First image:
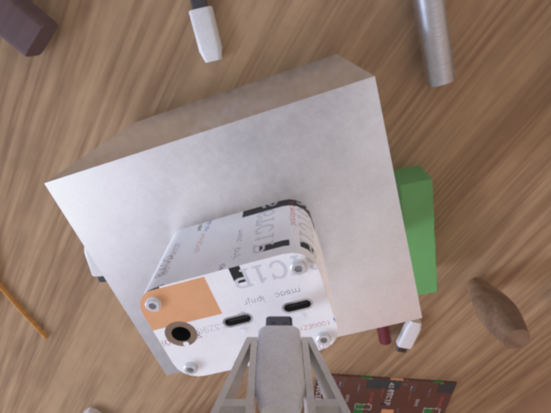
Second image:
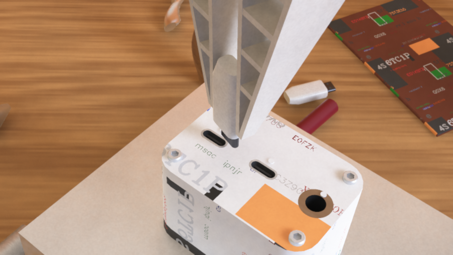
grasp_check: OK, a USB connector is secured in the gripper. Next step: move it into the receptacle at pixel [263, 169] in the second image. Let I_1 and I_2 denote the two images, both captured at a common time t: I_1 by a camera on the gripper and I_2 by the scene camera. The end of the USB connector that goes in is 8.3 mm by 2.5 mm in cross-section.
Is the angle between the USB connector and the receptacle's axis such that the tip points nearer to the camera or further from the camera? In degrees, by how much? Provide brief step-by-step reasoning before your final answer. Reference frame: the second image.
Tip at x=229, y=139
30 mm back along its center line: x=231, y=72
If it were straight, that would be at x=235, y=72
The difference has a component of 1.2 px nearer to the camera
At about 2.34 px/mm, that's 1.2 / 2.34 = 0.5 mm
Its back end leans asin(0.5 / 30) = 1° that way, so its tip points further from the camera
=> 1° further
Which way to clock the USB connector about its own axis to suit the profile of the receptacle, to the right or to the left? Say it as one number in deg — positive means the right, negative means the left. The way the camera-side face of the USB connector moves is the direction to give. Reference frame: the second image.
18
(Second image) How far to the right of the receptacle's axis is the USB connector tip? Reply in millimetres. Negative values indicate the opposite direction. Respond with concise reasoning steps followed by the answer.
Tip at x=229, y=139, receptacle at x=263, y=169
Gap along the axis ≈ 3.7 mm
Pushed straight in, it lands at x=229, y=147
Its miss has a component of 36.3 px to the left
Scale that way ≈ 3.07 px/mm
Offset = 36.3 / 3.07 = 11.8 mm
=> -11.8
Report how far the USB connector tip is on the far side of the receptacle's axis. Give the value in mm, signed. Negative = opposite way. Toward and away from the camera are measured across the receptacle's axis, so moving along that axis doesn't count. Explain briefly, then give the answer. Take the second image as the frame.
The second image: tip at x=229, y=139, receptacle at x=263, y=169
The first image: tip at x=279, y=319, receptacle at x=237, y=320
Let g be the gap along the axis, d the offset away from the second image's camera, and s the offset to the right in the second image
s ≈ -11.8 mm
In the second image it looks 7.9 mm out along the axis: 0.63 g + 0.77 d + 0.03 s = 7.9
In the first image it looks 12.7 mm across the axis (right is positive): 0.86 d - 0.51 s = 12.7
Solving: g = 3.6 mm, d = 7.8 mm
=> 7.8
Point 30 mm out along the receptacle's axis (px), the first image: x=225, y=402
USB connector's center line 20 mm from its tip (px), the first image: x=279, y=369
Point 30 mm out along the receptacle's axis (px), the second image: x=273, y=104
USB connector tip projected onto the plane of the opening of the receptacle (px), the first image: x=279, y=310
